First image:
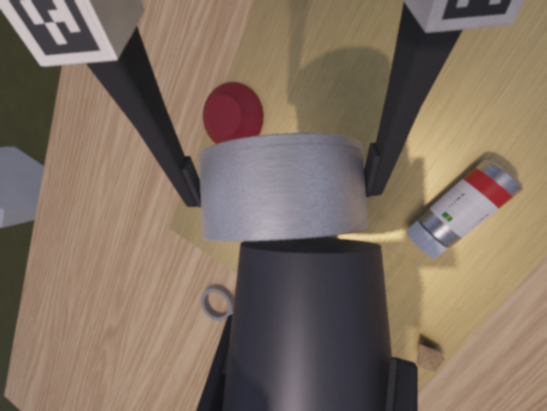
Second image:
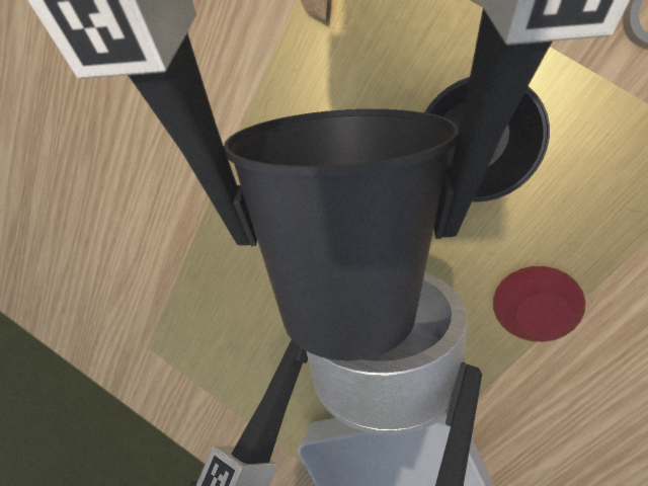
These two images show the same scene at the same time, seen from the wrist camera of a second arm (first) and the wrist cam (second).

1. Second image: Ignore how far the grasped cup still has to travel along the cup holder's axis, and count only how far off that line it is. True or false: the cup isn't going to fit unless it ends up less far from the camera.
False
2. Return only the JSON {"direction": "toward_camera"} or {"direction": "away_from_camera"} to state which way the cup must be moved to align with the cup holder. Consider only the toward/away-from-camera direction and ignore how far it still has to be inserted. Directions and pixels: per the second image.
{"direction": "away_from_camera"}
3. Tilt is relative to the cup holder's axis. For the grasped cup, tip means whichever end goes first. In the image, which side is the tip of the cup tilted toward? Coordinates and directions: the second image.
Left
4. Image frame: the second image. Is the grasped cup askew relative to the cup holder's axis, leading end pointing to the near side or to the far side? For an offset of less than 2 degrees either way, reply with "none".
none
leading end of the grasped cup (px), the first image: [309, 243]
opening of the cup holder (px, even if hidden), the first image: [284, 233]
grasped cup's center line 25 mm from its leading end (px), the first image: [308, 312]
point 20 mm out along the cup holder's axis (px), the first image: [287, 284]
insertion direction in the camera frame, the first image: [-0.06, -1.00, 0.03]
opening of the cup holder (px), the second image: [380, 309]
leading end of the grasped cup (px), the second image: [348, 309]
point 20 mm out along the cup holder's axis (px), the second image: [376, 266]
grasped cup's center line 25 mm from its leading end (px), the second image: [345, 253]
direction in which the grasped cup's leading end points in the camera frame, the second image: [0.07, 0.87, 0.49]
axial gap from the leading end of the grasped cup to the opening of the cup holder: 3.6 mm
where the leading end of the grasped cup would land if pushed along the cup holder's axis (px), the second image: [349, 317]
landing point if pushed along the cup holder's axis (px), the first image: [308, 233]
